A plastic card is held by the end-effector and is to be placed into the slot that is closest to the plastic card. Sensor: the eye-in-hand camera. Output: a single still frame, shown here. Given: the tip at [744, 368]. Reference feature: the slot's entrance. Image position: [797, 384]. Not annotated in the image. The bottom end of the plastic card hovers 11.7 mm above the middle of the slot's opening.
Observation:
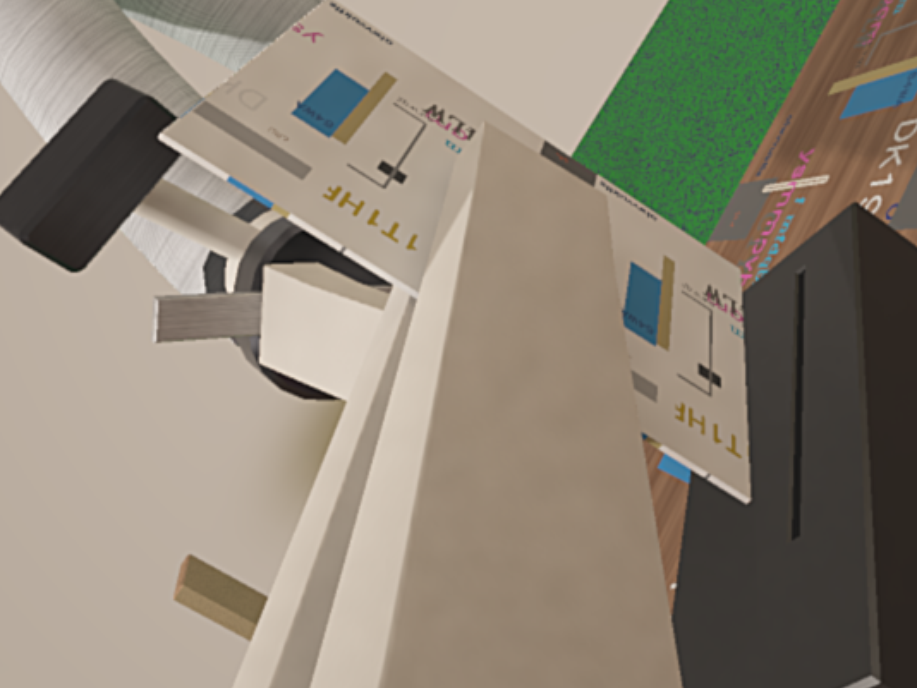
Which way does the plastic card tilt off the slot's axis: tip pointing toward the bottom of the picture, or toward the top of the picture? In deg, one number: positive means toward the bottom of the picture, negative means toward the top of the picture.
-1.1
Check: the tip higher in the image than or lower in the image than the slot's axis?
lower
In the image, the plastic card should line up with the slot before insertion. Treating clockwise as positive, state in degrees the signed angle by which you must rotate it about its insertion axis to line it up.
+10.3°
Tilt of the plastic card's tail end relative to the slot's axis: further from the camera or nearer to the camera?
further
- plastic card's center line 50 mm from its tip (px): [472, 192]
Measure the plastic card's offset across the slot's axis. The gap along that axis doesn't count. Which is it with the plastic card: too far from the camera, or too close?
Too close to the camera, 4.9 mm.
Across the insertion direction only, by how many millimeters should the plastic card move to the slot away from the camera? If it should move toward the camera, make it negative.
+4.9 mm
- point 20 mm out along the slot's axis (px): [700, 318]
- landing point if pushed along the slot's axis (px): [801, 407]
